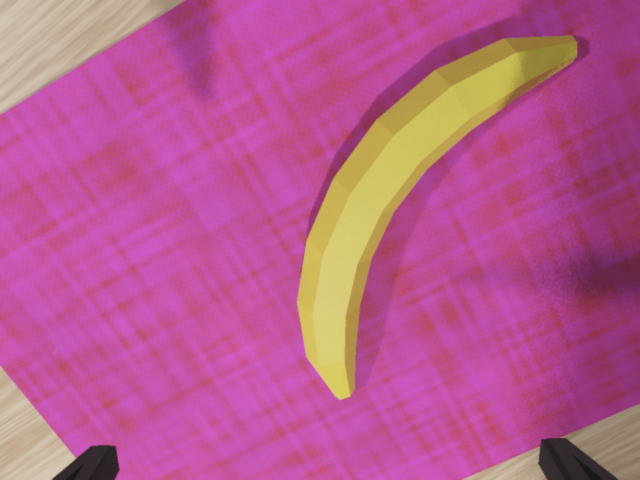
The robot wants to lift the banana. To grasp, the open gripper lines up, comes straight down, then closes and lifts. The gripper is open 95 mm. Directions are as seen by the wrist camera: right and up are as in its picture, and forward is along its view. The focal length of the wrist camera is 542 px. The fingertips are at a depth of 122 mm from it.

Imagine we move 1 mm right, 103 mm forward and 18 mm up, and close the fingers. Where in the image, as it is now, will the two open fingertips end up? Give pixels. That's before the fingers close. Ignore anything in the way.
(213, 315) and (441, 311)

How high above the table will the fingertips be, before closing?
6 mm

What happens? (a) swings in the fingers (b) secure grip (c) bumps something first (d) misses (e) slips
b

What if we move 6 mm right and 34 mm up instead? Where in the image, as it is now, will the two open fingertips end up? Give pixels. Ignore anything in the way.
(144, 308) and (565, 300)

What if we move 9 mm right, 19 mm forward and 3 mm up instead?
(180, 416) and (545, 410)

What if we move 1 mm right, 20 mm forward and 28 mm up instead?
(151, 322) and (512, 315)
